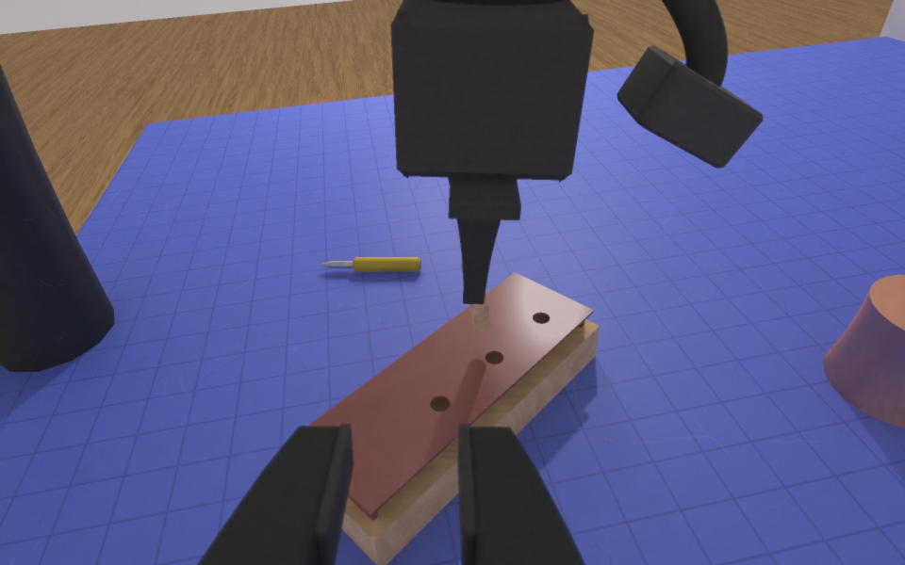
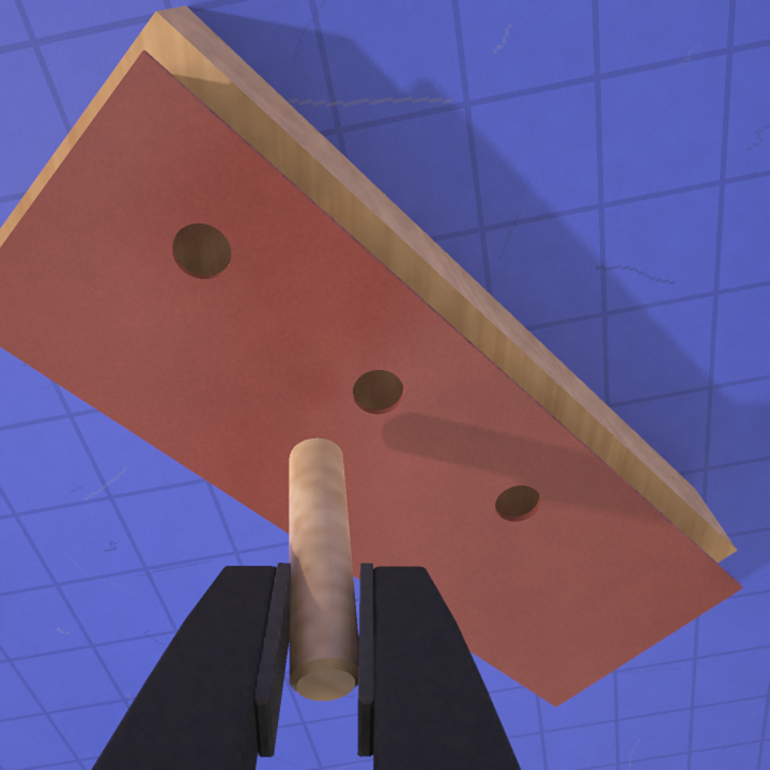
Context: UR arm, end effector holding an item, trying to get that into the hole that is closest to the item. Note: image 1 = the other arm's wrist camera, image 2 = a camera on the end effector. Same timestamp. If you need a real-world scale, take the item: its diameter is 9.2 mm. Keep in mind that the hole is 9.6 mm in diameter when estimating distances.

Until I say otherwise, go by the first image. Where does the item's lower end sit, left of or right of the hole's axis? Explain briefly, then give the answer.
Tip at (482, 325), hole at (494, 357)
Gap along the axis ≈ 11.9 mm
Pushed straight in, it lands at (483, 342)
Its miss has a component of 11.0 px left
Scale that way ≈ 1.93 px/mm
Offset = 11.0 / 1.93 = 5.7 mm
Answer: Left

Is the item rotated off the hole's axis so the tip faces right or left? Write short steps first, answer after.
Tip at (482, 325)
10 mm back along its center line: (480, 312)
If it were straight, that would be at (482, 311)
The difference has a component of 2.4 px left
At about 1.99 px/mm, that's 2.4 / 1.99 = 1.2 mm
Its tail end leans asin(1.2 / 10) = 7° that way, so its tip points right
Answer: Right

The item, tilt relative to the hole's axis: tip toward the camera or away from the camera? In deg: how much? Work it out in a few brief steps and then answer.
If it were straight, the item would be seen about 48° from end-on
It's seen about 45° from end-on
Its tail end leans 48 - 45 = 3° toward the camera, so its tip points away from the camera
Answer: 3 degrees away

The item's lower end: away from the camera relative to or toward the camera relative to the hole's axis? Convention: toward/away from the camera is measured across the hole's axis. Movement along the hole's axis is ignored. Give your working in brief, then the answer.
The first image: tip at (482, 325), hole at (494, 357)
The second image: tip at (316, 454), hole at (378, 392)
Let g be the gap along the axis, d the offset away from the first image's camera, and s the offset to the right in the first image
s ≈ -5.7 mm
In the first image it looks 16.2 mm out along the axis: 0.7 g + 0.71 d + 0.01 s = 16.2
In the second image it looks -11.7 mm across the axis (right is positive): -0.99 d + 0.12 s = -11.7
Solving: g = 11.9 mm, d = 11.1 mm
Answer: Away
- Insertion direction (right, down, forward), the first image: [0.05, 0.79, 0.61]
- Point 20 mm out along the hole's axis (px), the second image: (383, 455)
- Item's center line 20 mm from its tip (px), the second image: (320, 544)
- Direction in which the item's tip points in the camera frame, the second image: [-0.11, -0.60, 0.79]
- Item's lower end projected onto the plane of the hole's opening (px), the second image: (318, 417)

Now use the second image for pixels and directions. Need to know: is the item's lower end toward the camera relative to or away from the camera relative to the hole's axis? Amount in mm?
5.3 mm away

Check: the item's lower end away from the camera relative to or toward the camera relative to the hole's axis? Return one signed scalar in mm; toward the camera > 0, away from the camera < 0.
-5.3
